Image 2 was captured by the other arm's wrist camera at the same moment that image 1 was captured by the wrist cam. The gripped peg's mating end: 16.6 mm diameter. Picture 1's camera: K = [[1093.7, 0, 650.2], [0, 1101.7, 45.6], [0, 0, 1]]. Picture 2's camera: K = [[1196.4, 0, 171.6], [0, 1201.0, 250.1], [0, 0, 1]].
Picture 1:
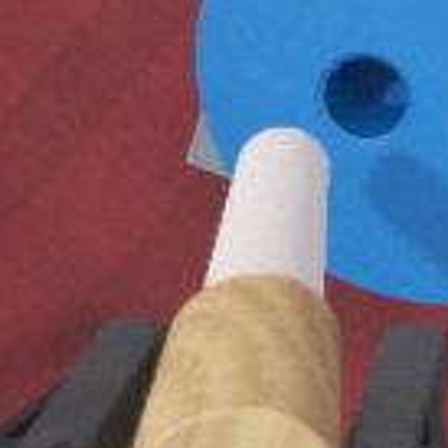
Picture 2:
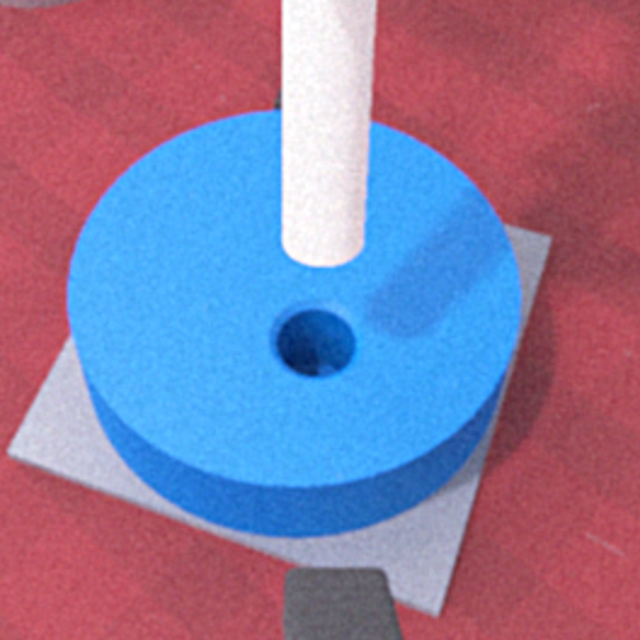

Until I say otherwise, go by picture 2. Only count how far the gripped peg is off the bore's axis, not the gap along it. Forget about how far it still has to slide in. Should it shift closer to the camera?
No
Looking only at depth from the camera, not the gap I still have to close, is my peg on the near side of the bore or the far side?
It's on the near side.
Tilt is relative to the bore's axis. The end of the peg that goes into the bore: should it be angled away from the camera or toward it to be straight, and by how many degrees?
Away from the camera, 16°
